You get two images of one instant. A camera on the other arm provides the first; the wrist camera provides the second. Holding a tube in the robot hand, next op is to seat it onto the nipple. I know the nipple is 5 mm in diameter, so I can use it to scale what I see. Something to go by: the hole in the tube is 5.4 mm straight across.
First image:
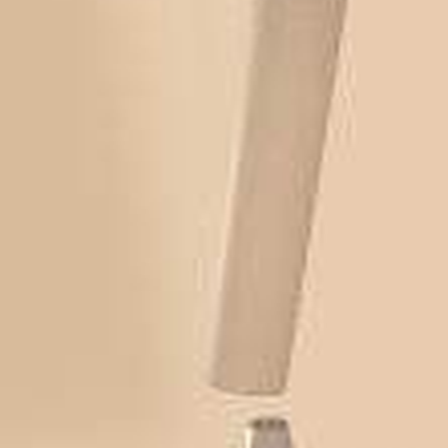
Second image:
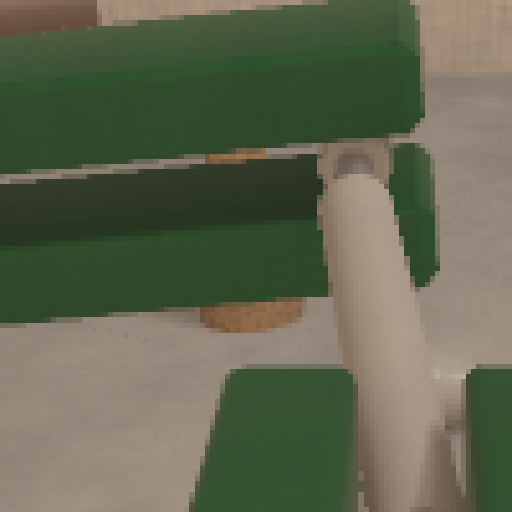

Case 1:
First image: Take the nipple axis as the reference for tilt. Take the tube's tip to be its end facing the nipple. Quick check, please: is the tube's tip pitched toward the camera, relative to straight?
Yes

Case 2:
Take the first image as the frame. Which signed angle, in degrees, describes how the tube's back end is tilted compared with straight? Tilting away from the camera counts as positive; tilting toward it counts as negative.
+7°

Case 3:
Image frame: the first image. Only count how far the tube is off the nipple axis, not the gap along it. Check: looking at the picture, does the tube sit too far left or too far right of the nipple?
Too far left

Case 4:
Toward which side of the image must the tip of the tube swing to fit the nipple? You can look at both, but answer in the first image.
Right

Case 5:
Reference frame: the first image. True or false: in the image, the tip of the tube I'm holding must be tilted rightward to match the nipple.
True

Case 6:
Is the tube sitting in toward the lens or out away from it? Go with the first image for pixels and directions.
out
